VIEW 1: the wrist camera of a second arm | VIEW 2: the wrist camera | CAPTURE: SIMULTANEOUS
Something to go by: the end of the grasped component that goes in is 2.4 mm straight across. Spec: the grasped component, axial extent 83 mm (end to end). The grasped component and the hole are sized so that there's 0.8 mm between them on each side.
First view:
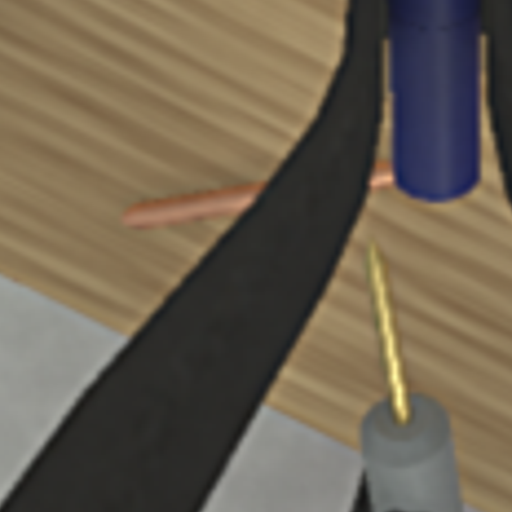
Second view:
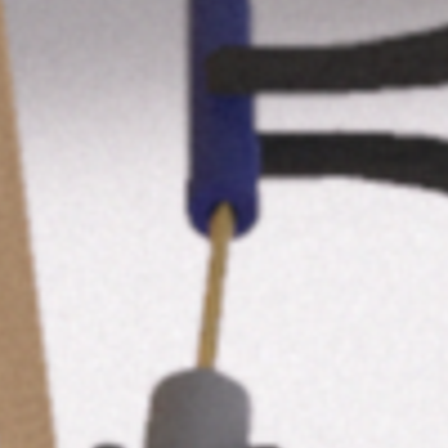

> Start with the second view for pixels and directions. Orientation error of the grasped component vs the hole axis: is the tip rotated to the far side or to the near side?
Near side
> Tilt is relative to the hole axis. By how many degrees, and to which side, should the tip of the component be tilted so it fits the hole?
5° to the left
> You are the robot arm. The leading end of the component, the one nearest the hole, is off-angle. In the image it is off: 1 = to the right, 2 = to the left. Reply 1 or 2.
1
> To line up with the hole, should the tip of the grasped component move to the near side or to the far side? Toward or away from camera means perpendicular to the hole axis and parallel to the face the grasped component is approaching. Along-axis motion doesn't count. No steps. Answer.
Far side
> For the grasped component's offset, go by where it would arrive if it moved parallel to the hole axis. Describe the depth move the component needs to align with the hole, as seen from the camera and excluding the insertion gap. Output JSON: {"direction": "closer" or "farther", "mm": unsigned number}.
{"direction": "farther", "mm": 7.0}
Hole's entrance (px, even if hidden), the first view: x=436, y=176
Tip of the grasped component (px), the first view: x=370, y=237
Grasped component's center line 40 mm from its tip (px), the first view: x=413, y=479
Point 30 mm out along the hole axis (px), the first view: x=439, y=390
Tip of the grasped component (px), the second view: x=224, y=204
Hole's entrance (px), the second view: x=223, y=214
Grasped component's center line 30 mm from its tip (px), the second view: x=201, y=397
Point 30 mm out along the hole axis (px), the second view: x=226, y=378
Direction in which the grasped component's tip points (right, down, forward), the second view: [0.08, -0.71, 0.70]
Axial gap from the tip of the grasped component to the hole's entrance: 8.0 mm
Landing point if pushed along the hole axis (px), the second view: x=224, y=164
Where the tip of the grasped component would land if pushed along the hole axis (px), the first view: x=368, y=177
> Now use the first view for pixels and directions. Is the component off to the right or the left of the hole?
It's off to the left.
